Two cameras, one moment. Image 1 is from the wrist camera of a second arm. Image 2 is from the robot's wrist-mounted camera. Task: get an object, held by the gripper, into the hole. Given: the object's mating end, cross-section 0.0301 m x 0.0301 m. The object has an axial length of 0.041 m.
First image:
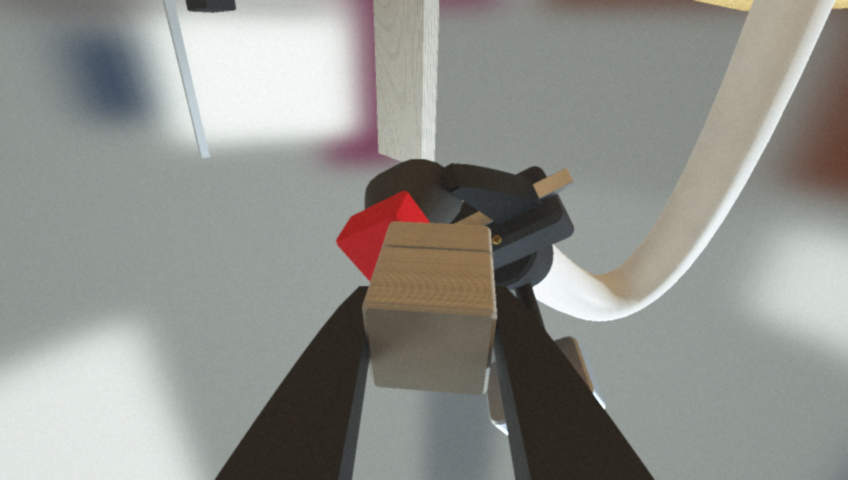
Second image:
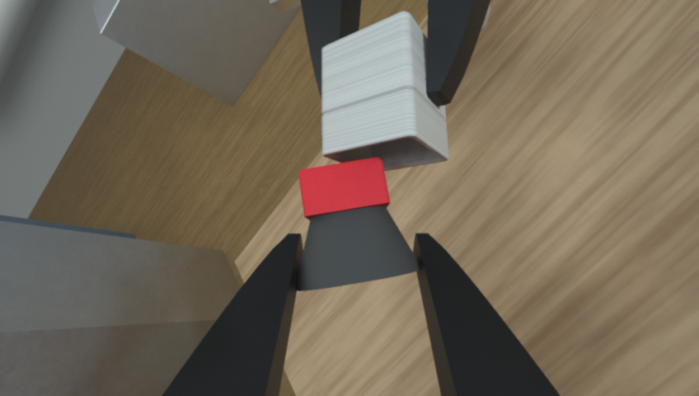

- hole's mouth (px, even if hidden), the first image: (438, 263)
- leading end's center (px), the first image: (385, 258)
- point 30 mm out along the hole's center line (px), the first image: (443, 221)
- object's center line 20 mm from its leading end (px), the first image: (400, 227)
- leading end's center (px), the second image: (341, 172)
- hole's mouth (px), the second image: (387, 158)
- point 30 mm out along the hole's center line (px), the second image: (391, 241)
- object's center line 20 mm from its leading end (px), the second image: (349, 222)
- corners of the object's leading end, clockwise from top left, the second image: (299, 169), (379, 156), (374, 175), (310, 185)
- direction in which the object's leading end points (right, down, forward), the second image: [-0.16, -0.97, 0.17]
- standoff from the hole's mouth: 3 mm
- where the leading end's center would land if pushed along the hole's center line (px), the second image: (341, 166)
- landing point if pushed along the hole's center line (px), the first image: (384, 262)

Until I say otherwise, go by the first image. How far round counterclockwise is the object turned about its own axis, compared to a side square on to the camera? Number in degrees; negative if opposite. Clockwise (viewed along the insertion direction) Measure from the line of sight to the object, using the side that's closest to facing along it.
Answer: +35

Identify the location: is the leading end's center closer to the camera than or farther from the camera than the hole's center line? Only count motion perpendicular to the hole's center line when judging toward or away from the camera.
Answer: farther

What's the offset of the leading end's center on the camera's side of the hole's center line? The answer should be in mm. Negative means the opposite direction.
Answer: -4

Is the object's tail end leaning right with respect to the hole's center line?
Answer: yes

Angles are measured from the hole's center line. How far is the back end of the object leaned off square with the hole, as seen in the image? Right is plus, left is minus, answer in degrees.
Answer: 6°

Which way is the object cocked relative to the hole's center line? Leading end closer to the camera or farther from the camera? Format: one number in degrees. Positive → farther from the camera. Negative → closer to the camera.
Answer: +6

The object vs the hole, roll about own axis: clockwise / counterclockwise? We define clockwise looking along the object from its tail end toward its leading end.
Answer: clockwise
